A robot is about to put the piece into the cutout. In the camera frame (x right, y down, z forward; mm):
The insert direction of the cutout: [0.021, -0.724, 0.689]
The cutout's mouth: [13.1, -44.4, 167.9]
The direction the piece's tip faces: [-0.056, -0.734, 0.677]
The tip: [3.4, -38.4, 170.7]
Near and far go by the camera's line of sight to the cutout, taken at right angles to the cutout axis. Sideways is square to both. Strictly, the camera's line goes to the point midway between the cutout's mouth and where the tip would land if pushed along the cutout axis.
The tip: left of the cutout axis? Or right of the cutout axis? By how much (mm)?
Left, 10.0 mm
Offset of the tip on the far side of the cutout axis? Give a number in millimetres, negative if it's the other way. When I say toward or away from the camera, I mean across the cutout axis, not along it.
5.7
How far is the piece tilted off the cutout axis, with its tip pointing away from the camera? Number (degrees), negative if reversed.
-1.1
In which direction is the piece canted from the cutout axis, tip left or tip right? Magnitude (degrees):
Left, 4.4 degrees
